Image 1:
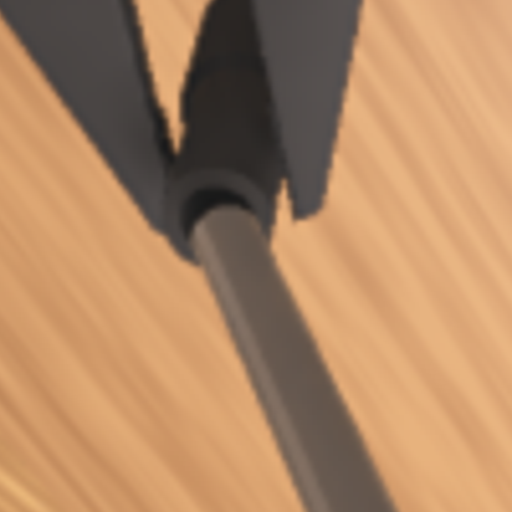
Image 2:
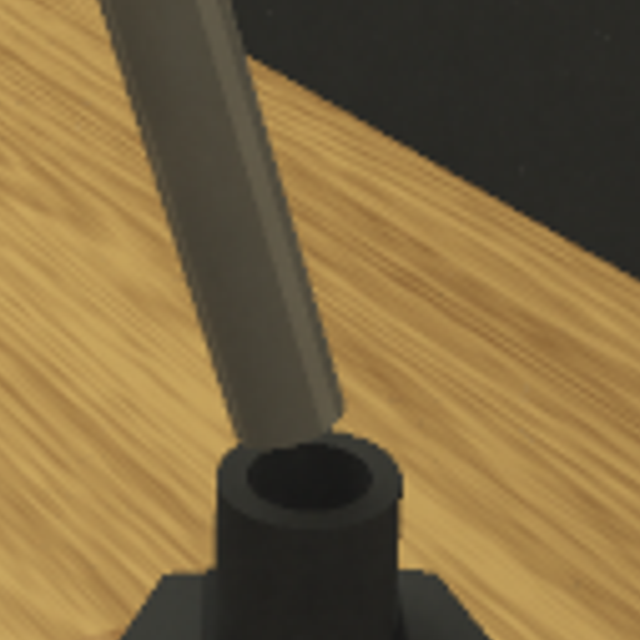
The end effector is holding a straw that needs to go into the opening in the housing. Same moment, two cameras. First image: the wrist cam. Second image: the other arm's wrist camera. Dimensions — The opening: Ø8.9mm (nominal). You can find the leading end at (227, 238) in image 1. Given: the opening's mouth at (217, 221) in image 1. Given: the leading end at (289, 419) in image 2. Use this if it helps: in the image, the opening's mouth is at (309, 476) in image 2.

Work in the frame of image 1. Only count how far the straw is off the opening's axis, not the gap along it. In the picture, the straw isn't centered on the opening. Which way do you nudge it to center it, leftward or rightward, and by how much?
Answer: Leftward, 1.5 mm

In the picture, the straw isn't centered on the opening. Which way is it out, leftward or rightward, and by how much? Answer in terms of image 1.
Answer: Rightward, 1.5 mm

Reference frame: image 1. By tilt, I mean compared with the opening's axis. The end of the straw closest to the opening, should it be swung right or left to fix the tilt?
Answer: It should be swung right.

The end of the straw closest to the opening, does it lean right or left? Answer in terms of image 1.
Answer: It leans left.
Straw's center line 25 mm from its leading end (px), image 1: (275, 344)
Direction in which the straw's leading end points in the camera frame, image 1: [-0.33, -0.57, 0.75]
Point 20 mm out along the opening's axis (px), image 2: (318, 221)
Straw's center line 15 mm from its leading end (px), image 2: (232, 226)
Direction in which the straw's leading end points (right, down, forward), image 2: [0.25, 0.88, 0.40]
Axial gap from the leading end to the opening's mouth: 4.6 mm
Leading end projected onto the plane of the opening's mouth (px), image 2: (288, 474)
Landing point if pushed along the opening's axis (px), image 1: (230, 221)

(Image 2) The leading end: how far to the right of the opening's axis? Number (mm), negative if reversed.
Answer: -1.5
